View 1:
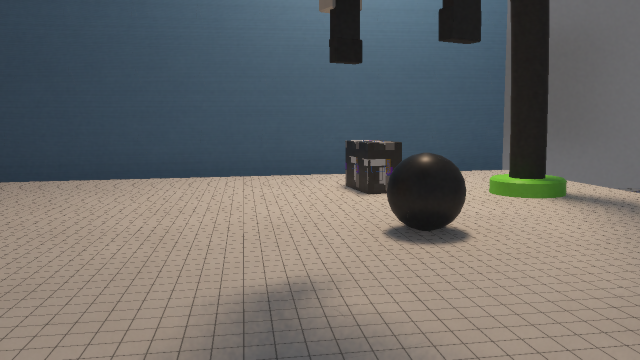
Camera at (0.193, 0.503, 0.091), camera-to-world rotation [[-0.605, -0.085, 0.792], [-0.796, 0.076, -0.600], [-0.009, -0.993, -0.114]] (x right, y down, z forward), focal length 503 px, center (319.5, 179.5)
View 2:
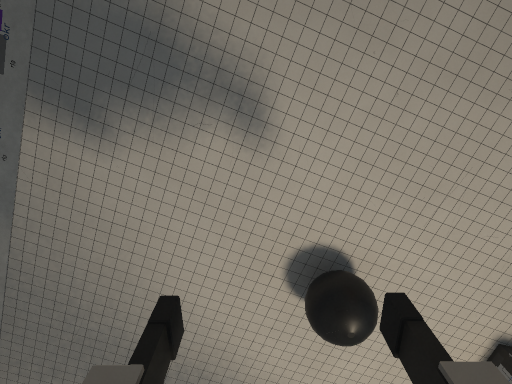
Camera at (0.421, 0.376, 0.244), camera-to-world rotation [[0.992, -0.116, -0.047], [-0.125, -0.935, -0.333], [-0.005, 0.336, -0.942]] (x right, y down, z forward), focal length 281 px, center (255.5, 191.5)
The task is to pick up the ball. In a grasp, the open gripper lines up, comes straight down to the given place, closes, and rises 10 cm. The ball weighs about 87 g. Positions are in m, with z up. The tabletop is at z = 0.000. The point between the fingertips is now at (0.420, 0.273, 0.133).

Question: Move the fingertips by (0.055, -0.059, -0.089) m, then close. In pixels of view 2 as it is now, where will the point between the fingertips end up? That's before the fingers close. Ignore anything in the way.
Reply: (343, 283)

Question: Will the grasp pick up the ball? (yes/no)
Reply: no
